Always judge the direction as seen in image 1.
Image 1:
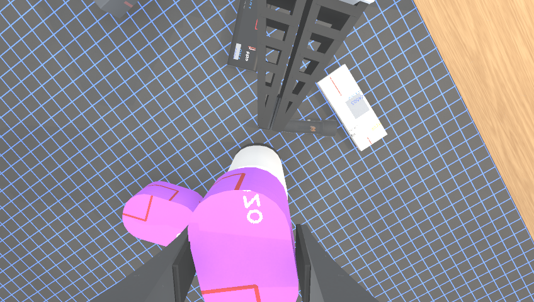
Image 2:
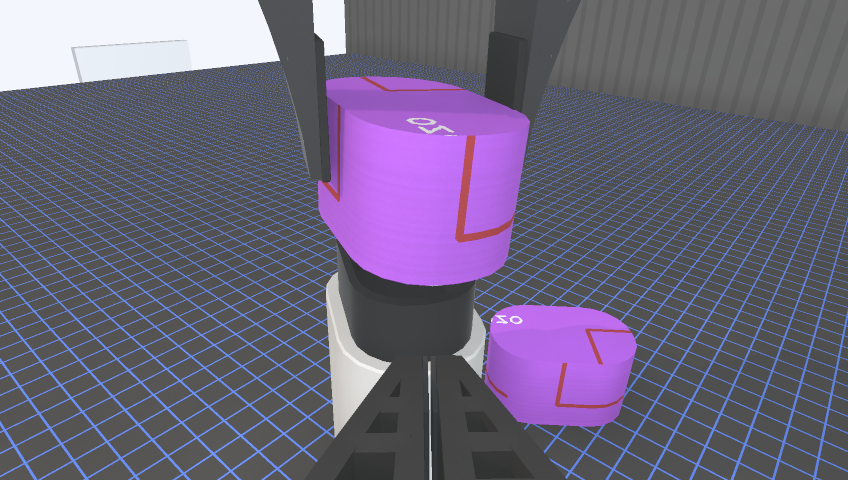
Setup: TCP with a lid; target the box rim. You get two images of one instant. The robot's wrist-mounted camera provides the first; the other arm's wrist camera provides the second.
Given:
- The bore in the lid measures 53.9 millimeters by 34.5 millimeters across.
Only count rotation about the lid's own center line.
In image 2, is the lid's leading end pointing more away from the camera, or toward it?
away

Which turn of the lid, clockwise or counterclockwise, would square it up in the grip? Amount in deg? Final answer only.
clockwise, 9.6 degrees

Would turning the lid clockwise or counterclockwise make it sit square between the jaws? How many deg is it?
clockwise, 9.6 degrees
